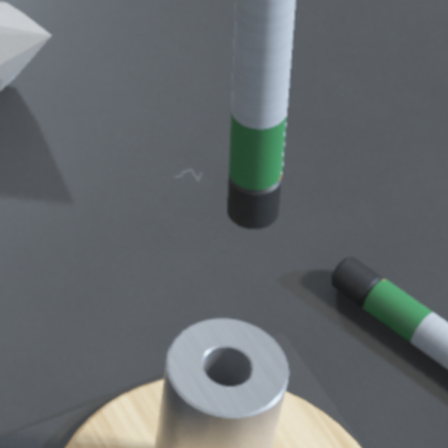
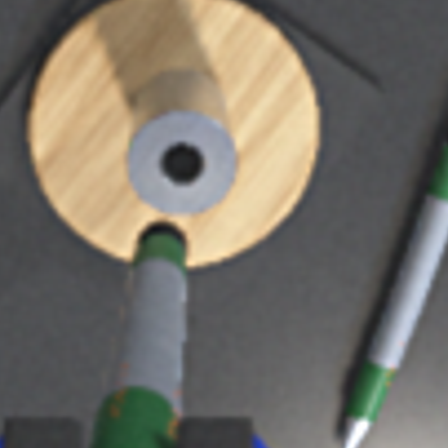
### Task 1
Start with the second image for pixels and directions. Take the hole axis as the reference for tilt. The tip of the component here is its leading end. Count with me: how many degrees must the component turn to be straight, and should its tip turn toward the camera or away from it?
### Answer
5 degrees, toward the camera.
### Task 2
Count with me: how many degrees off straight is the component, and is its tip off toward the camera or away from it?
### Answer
5 degrees, away from the camera.
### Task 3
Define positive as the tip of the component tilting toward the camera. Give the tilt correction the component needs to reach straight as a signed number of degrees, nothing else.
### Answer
5
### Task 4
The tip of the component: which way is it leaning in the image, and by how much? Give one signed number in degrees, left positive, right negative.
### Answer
-2°
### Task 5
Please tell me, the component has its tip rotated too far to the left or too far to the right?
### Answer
Too far to the right.
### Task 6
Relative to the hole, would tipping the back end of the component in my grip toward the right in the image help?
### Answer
Yes
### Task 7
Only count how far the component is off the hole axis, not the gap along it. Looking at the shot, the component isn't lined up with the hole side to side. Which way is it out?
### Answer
Left
